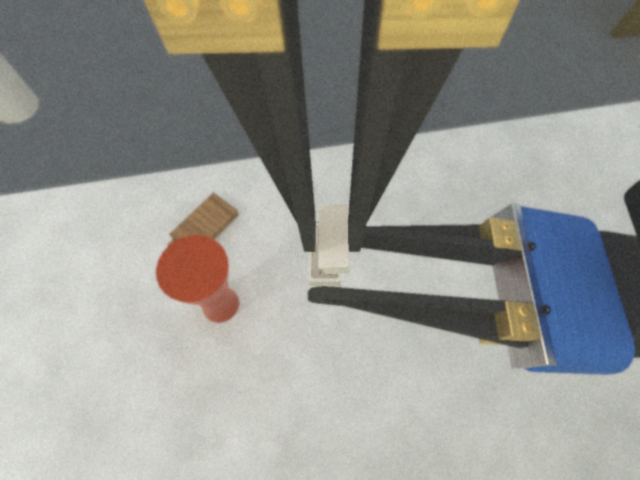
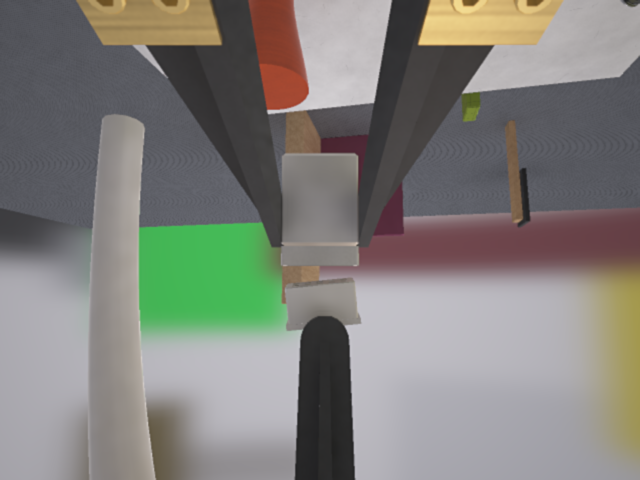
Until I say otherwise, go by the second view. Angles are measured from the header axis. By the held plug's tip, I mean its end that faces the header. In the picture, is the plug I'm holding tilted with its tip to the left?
Yes
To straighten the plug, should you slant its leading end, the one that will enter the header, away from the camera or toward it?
away
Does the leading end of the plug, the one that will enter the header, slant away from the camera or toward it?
toward
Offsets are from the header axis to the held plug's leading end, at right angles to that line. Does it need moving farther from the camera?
Yes.
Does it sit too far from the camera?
No.
